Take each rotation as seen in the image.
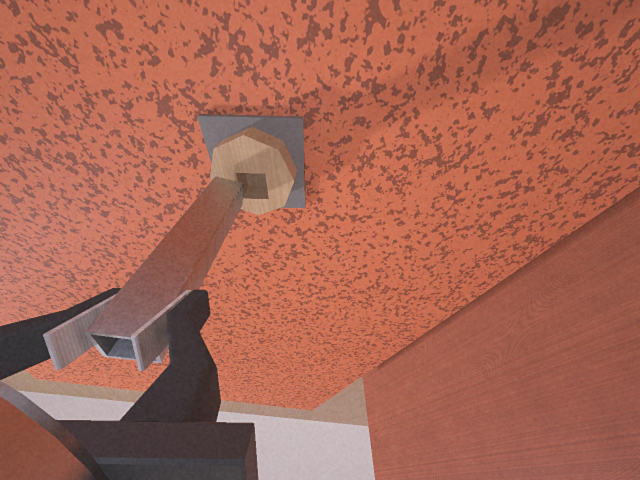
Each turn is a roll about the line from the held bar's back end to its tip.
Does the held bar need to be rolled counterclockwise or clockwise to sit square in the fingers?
Counterclockwise
